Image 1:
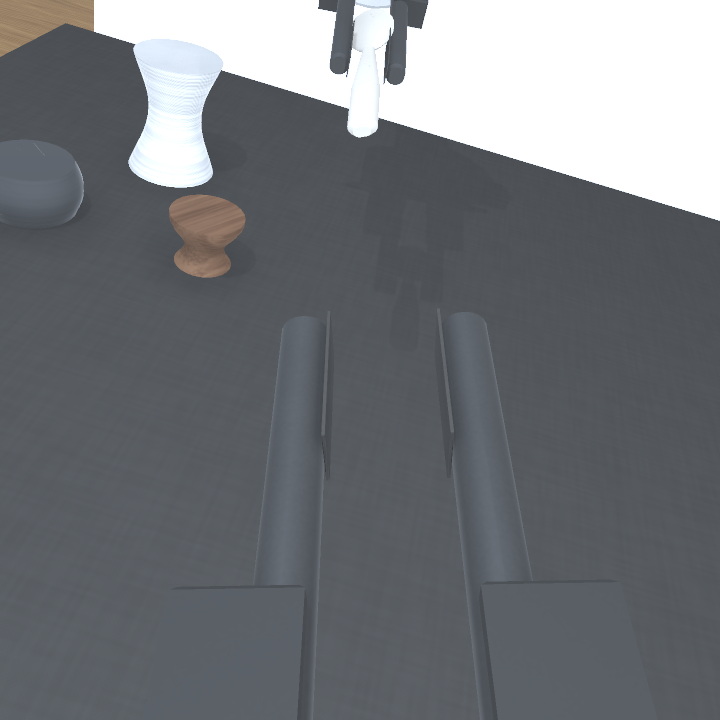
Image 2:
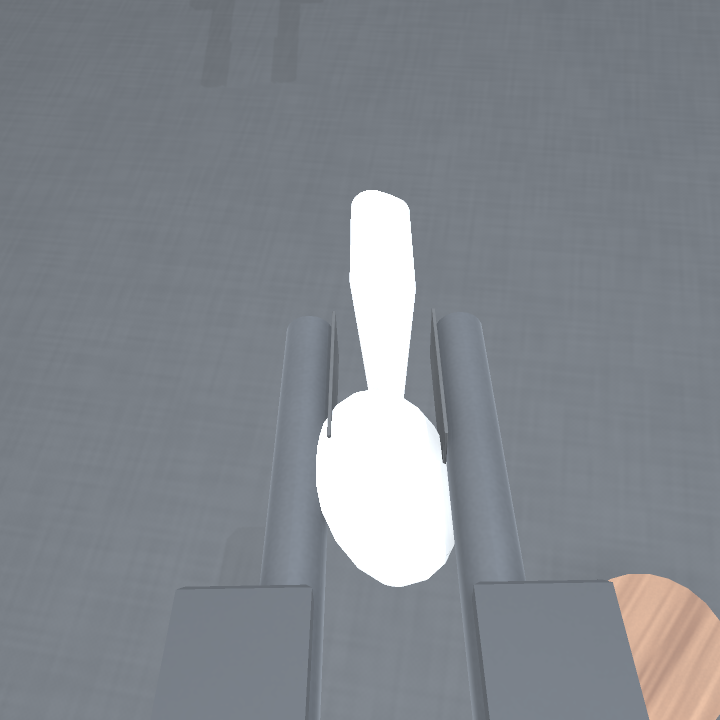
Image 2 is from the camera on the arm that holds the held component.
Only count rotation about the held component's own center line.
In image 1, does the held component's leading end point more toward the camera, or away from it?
Toward
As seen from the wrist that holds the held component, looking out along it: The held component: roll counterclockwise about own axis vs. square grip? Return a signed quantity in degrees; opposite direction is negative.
-22
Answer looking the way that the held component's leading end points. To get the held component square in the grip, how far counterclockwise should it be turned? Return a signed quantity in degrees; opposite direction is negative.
22
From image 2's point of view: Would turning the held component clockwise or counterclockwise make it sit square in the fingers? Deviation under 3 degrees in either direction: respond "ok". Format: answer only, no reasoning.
Counterclockwise
